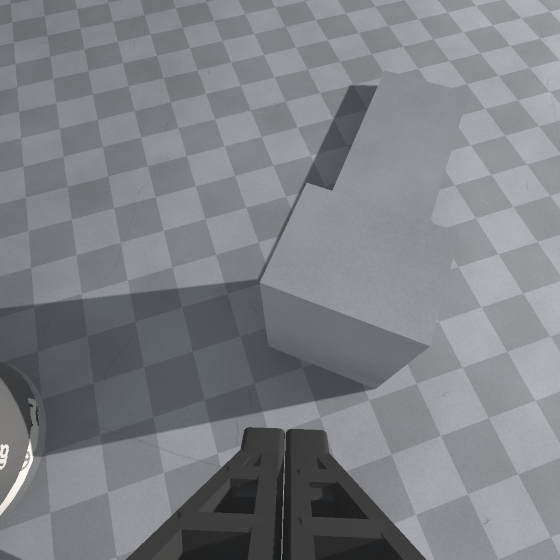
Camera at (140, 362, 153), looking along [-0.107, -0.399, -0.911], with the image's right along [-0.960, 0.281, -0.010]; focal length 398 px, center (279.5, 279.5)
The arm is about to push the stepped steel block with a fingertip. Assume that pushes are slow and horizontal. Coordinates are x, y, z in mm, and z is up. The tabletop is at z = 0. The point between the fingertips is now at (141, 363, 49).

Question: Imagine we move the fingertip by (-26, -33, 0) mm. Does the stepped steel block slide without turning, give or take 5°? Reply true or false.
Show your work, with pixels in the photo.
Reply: The push goes from (284, 465) to (341, 310).
In the photo, it goes mostly up.
The center of mass is at (365, 246). Projected to the push's height, it's at (381, 202).
The push's line passes through the center of mass.
Pushing up, through the center of mass, slides it with almost no turn.
Answer: true

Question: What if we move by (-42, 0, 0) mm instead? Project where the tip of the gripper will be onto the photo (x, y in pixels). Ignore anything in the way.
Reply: (445, 413)

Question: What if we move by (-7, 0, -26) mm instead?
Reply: (305, 457)
